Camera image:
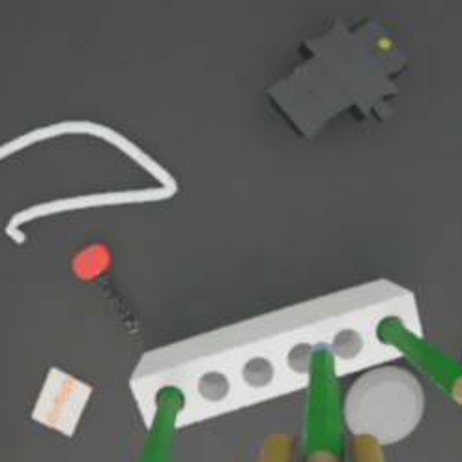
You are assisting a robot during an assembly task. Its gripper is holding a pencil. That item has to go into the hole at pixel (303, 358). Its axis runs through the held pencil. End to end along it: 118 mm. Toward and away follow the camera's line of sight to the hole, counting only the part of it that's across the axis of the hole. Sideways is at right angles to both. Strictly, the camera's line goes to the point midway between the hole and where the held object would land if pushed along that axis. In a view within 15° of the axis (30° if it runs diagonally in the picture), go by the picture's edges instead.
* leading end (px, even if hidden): (321, 353)
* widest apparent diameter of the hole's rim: 33 px
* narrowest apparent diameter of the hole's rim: 31 px
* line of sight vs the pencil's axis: 15.1°
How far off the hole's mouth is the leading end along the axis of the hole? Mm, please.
Can't tell exactly from this far: roughly 6 to 30 mm. A closer look would help.
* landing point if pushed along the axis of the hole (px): (317, 346)
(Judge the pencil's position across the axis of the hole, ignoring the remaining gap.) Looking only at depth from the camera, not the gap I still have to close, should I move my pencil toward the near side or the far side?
Toward the far side.
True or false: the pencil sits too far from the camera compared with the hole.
False
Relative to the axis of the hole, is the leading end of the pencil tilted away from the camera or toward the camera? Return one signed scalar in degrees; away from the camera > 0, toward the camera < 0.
5.5
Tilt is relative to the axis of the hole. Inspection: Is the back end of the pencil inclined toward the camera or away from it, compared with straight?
The back end is inclined 5.5° toward the camera.
